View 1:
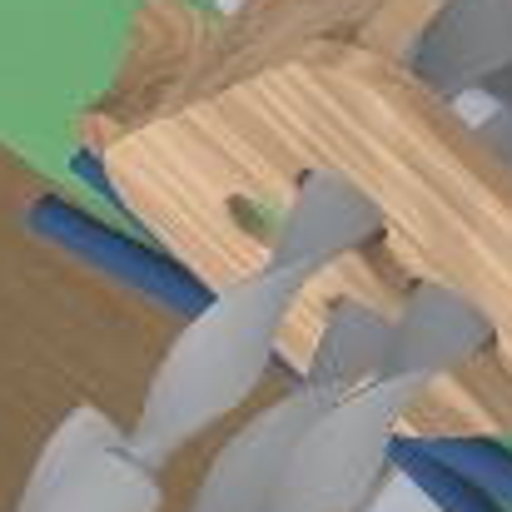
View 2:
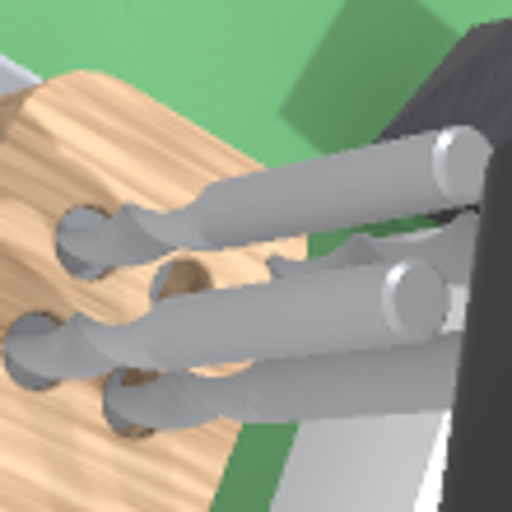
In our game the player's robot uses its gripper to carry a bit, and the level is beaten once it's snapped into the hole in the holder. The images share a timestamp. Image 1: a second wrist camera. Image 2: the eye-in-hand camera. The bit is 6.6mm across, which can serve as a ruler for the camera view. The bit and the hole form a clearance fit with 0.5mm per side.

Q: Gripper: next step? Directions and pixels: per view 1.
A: It's lined up and straight, so push it straight in.
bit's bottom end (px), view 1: (110, 430)
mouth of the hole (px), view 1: (264, 230)
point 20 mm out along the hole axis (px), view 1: (111, 421)
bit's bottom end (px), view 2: (289, 278)
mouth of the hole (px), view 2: (183, 293)
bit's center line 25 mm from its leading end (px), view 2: (442, 252)
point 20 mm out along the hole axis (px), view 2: (288, 276)
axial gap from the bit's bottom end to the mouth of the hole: 20.7 mm
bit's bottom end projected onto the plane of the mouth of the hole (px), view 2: (180, 295)
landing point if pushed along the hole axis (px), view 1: (268, 231)
